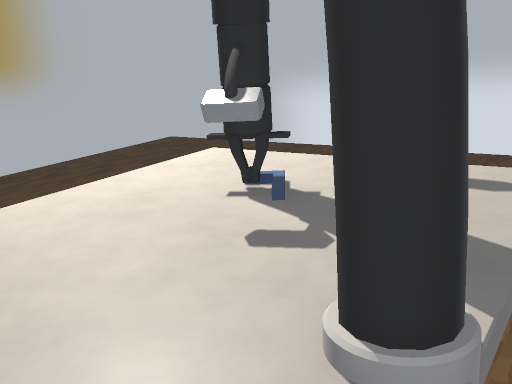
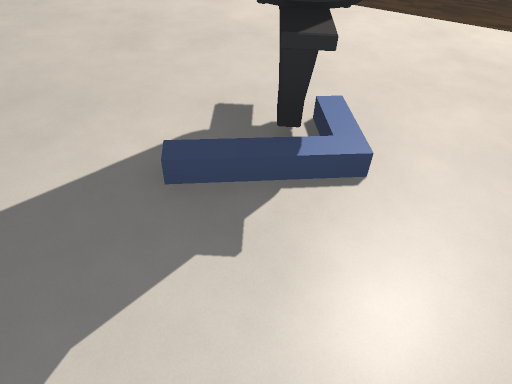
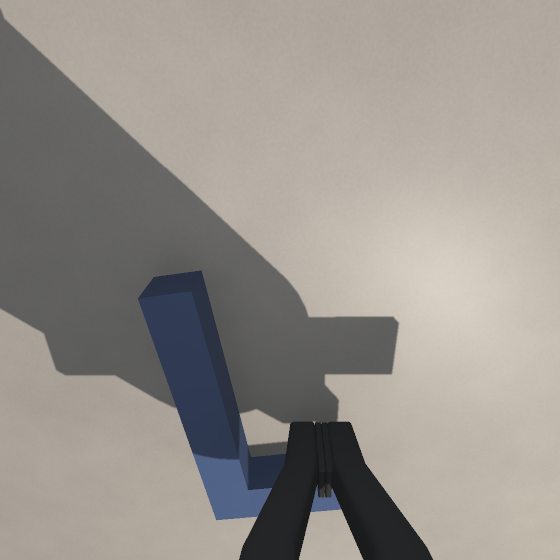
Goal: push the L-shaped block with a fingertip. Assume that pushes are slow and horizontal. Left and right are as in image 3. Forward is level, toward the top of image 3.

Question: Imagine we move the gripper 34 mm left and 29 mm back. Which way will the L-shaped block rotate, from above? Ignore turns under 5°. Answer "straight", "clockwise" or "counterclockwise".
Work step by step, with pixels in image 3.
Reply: The push goes from (320, 434) to (229, 487).
In image 3, it goes mostly left.
The center of mass is at (239, 431).
The push's line passes below the center of mass.
Pushing left, below the center of mass, turns it clockwise.
Answer: clockwise

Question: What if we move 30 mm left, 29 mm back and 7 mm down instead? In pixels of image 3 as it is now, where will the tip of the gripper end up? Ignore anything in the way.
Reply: (242, 472)
